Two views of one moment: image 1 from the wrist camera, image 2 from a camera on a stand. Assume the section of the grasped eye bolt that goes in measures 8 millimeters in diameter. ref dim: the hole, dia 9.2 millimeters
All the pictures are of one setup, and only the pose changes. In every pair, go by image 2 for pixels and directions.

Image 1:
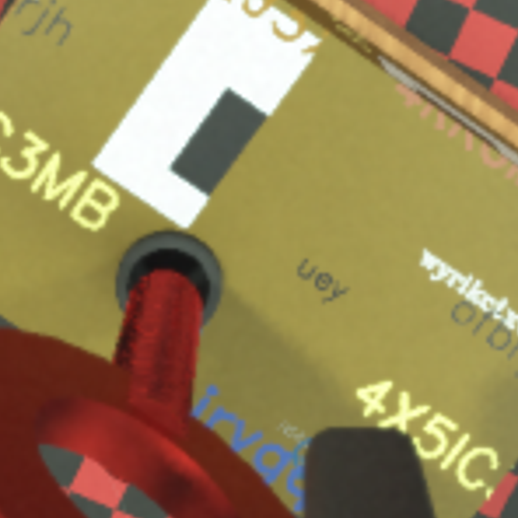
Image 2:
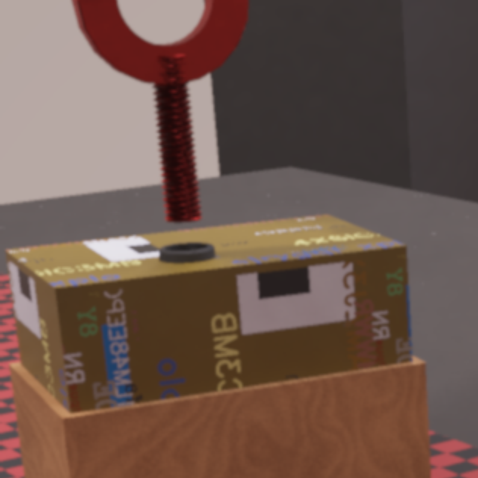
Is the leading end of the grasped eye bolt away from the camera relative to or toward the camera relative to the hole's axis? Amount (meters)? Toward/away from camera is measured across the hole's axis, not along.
0.0000 m
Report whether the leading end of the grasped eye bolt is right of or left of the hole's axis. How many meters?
0.0000 m
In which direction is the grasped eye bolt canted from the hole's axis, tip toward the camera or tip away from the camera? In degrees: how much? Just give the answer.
0°
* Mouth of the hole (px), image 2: (186, 247)

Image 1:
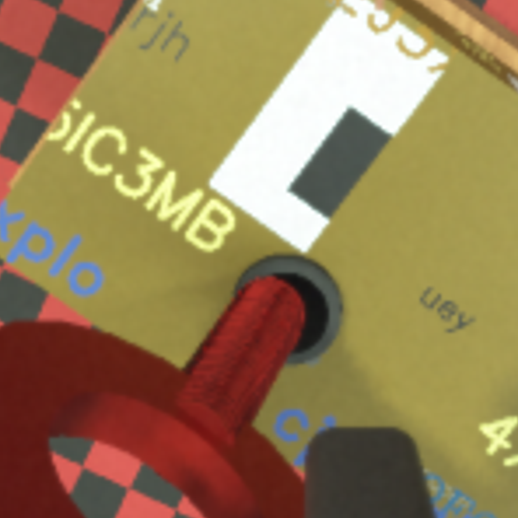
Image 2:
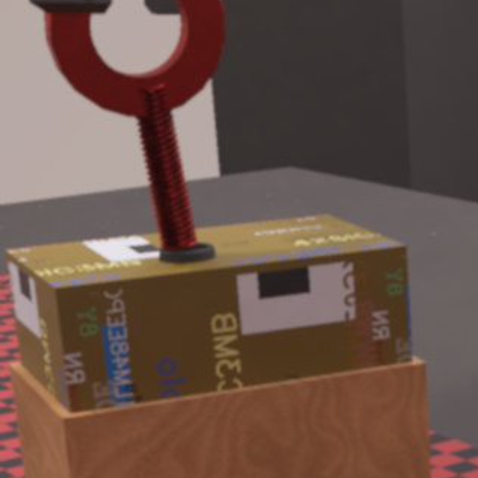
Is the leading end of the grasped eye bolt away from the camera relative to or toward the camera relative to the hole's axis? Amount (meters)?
0.0011 m toward
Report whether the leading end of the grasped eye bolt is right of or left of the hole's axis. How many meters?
0.0014 m left
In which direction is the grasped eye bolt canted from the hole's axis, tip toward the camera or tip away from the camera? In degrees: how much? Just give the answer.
6° away
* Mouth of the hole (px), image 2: (186, 247)

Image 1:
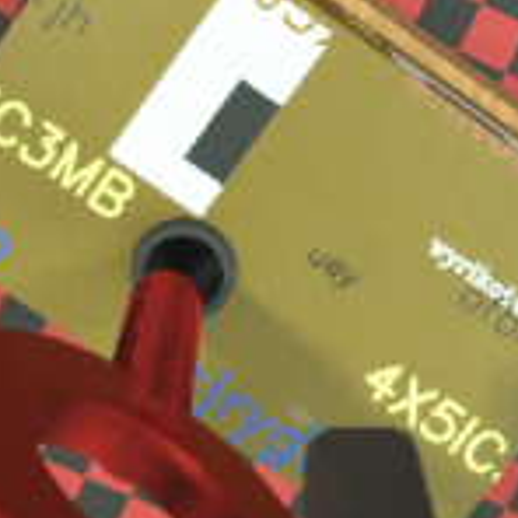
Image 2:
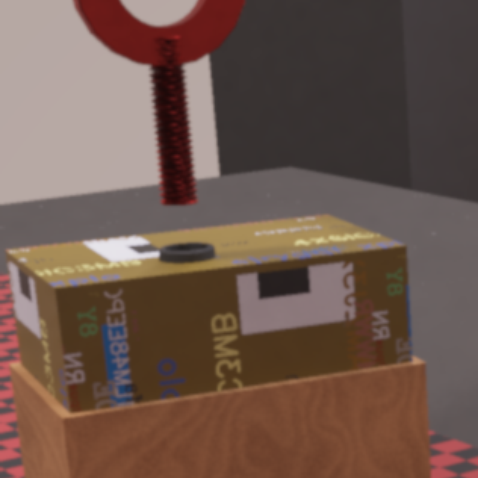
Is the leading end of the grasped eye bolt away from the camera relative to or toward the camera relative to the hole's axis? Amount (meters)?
0.0013 m toward
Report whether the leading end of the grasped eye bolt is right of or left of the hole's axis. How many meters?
0.0005 m left
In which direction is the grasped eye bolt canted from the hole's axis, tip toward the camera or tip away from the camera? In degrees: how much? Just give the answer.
0°
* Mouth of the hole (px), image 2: (186, 247)

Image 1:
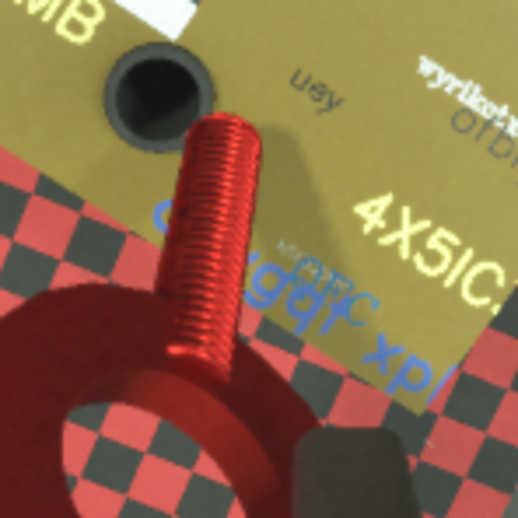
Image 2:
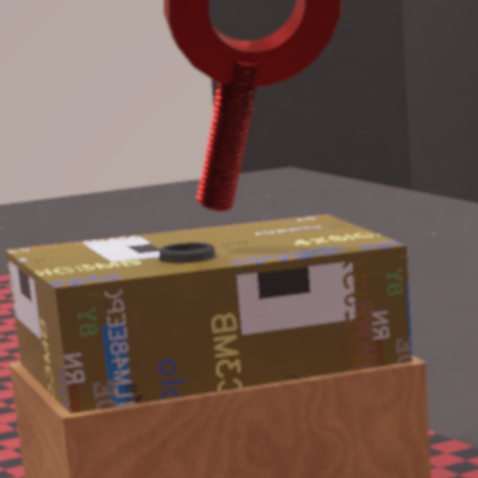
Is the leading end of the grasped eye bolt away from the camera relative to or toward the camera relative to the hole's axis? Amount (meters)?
0.0038 m away
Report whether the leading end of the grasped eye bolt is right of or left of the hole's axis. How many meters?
0.0068 m right
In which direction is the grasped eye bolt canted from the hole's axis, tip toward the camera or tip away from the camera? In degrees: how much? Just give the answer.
19° away
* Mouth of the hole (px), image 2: (186, 247)

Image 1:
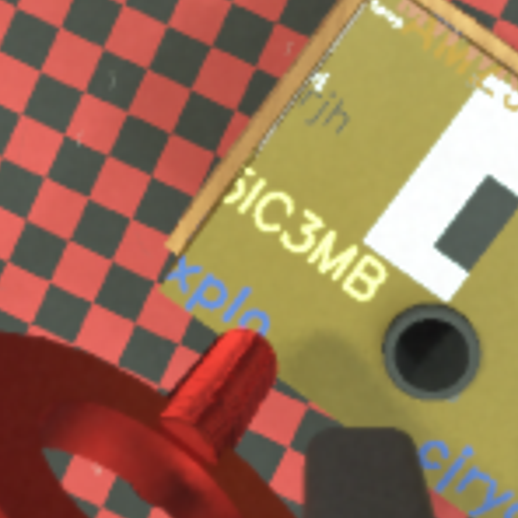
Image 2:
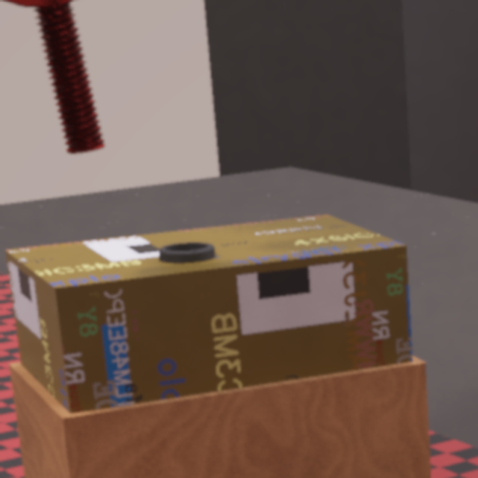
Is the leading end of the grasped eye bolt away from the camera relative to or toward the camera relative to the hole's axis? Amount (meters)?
0.0124 m toward
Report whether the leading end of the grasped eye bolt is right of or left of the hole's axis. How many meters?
0.0180 m left
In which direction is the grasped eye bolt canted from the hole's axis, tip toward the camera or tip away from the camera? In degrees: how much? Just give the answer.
2° away
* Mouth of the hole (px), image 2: (186, 247)
